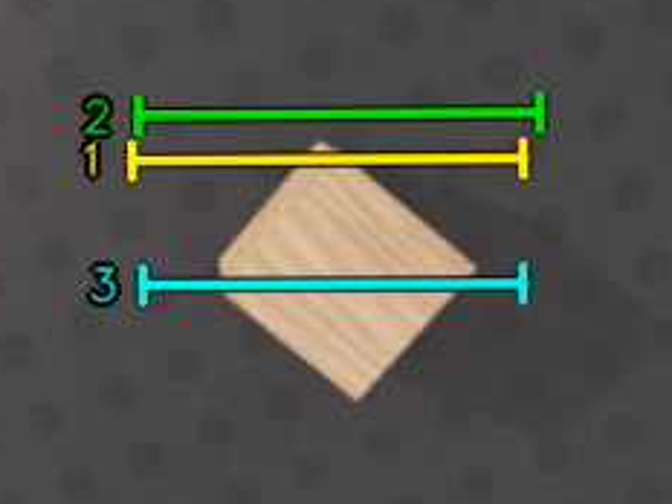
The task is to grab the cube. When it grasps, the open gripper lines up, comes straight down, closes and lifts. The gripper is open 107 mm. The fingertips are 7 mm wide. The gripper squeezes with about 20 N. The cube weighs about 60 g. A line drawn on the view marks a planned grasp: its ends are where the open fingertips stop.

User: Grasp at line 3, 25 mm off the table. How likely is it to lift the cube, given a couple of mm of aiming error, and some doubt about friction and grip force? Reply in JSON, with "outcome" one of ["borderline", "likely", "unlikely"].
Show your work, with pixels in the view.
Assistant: Open fingertips: (143, 285) and (523, 283)
Way in: clear.
The fingers overlap it by 22 mm from their tips.
Width at the pads: 61 mm
Once gripped, the pads press on it about 15° from head-on.
Weight: about 60 g
Center of mass: (336, 263), 6 mm horizontally from the middle of where it's gripped
The pads can hold that.
Answer: {"outcome": "likely"}
